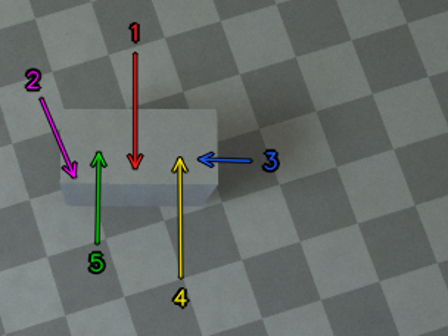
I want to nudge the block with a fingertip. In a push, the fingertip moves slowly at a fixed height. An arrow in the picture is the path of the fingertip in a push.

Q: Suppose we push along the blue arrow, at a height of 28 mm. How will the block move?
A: It slides along with almost no turn.
